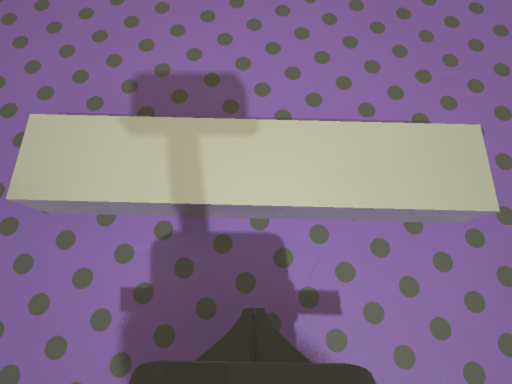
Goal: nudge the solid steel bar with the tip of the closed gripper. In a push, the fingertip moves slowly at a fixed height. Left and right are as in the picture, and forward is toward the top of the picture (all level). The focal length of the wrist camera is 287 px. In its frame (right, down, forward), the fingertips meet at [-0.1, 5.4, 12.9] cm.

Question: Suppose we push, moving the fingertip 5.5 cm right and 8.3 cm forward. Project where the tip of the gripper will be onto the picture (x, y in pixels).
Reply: [357, 143]

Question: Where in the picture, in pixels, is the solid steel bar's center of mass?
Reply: [253, 171]

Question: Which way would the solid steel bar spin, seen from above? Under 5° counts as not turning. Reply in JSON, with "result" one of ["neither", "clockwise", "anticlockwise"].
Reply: {"result": "anticlockwise"}
